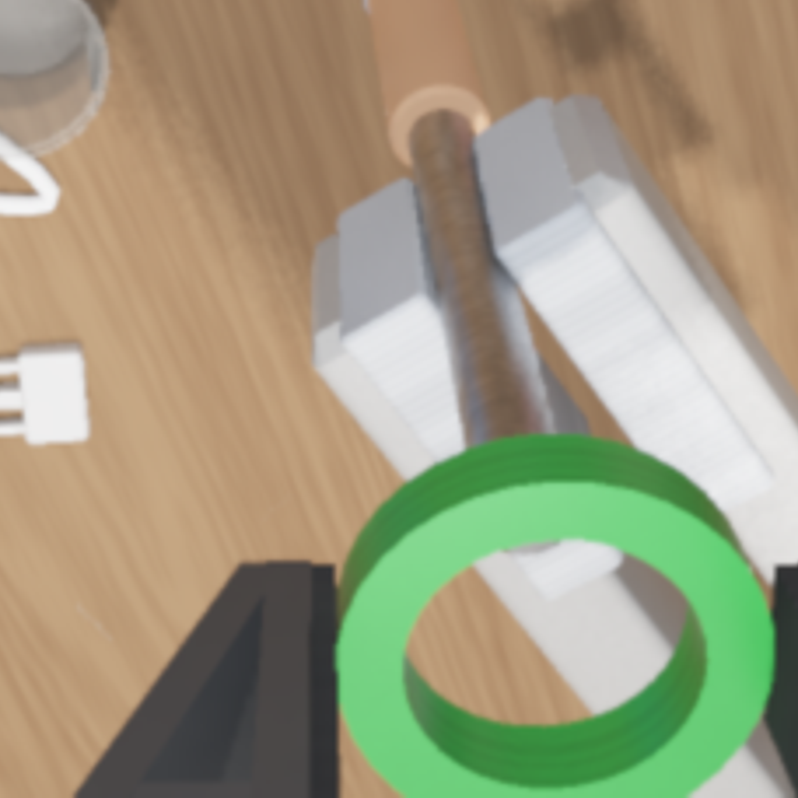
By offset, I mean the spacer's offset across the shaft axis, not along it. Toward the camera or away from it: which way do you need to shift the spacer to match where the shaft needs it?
Away
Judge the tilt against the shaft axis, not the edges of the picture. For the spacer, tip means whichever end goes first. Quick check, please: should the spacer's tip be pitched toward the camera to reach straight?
Yes
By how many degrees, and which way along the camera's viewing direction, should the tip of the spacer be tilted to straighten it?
7.1° toward the camera
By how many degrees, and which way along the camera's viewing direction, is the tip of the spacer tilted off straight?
7.1° away from the camera
